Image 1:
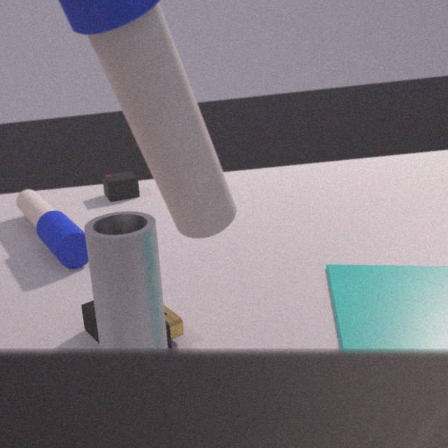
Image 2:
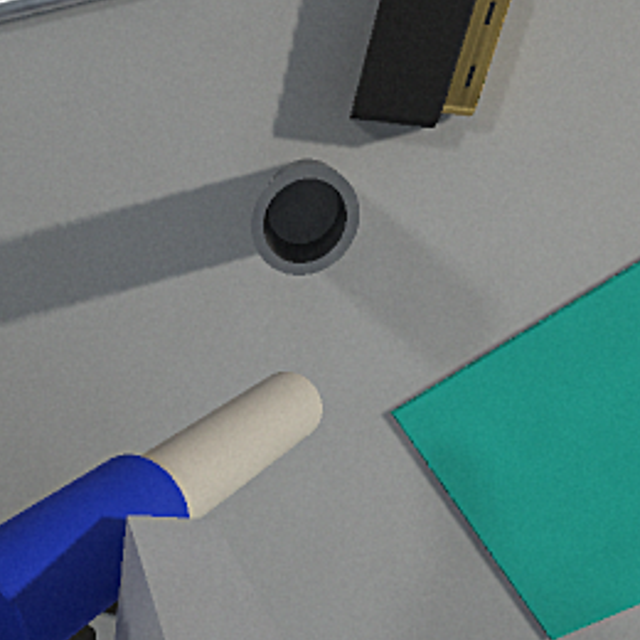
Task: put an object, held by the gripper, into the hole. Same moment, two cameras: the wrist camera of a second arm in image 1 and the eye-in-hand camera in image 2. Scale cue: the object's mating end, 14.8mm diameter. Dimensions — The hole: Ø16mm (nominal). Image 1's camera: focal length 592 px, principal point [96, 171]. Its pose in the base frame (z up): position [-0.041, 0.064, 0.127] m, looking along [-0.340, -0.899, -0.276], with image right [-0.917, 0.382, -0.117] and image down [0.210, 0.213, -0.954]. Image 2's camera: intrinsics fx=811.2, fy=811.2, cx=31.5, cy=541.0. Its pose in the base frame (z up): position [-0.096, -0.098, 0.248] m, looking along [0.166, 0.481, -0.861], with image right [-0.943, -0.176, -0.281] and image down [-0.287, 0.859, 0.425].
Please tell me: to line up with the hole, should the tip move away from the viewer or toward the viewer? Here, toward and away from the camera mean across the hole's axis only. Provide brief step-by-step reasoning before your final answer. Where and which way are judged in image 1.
Tip at [207, 219], hole at [119, 224]
Gap along the axis ≈ 9.8 mm
Pushed straight in, it lands at [209, 256]
Its miss has a component of 39.6 px toward the viewer
Scale that way ≈ 1.49 px/mm
Offset = 39.6 / 1.49 = 26.6 mm
Final answer: Away
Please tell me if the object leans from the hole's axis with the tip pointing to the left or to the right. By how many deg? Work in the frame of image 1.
Right, 16°
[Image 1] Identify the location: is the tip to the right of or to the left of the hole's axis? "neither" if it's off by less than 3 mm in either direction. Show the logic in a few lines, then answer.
Tip at [207, 219], hole at [119, 224]
Gap along the axis ≈ 9.8 mm
Pushed straight in, it lands at [209, 256]
Its miss has a component of 85.7 px to the right
Scale that way ≈ 3.78 px/mm
Offset = 85.7 / 3.78 = 22.7 mm
Final answer: Right
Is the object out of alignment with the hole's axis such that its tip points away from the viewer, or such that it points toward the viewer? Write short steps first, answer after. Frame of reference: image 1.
If it were straight, the object would be seen about 68° from end-on
It's seen about 50° from end-on
Its tail end leans 68 - 50 = 18° toward the viewer, so its tip points away from the viewer
Final answer: Away
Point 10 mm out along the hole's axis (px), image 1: [116, 191]
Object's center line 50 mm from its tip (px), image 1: [129, 35]
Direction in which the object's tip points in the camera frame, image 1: [0.40, 0.75, 0.53]
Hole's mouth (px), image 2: [304, 221]
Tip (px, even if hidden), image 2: [290, 404]
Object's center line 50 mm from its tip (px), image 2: [160, 494]
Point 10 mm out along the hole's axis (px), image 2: [304, 226]
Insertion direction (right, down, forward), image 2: [0.28, -0.42, 0.86]
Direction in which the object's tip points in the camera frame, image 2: [0.65, -0.41, 0.64]
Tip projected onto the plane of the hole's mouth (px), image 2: [290, 392]
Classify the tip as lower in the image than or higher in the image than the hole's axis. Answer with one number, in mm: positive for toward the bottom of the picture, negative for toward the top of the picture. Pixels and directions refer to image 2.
34.9
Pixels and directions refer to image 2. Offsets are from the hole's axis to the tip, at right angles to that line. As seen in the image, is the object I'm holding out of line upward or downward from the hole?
downward
